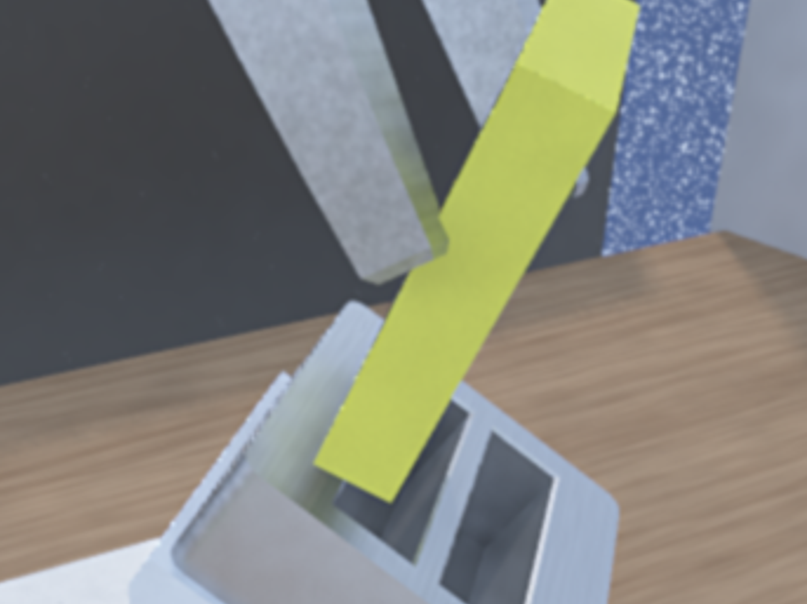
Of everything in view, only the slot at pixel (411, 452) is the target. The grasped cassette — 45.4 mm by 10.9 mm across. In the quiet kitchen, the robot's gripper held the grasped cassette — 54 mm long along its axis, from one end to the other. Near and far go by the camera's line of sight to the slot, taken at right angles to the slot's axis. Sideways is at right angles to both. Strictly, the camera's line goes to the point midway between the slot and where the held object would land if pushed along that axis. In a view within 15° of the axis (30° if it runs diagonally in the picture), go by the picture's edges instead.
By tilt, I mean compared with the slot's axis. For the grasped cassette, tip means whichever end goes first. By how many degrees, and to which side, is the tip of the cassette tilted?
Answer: 10° to the right

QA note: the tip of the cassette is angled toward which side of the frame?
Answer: Right

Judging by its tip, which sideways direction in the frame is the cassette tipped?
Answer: Right

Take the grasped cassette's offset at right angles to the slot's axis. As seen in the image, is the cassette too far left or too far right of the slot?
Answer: Too far left

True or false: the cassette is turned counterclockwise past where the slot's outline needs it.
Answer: True

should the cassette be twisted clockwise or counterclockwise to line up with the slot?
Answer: clockwise

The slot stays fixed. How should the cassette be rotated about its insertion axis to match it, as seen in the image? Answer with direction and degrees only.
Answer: clockwise 2 degrees

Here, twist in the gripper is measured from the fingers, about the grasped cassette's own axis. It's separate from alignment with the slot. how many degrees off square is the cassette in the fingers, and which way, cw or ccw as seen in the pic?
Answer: 17° ccw

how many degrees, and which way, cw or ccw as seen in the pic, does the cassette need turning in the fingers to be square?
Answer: 17° cw
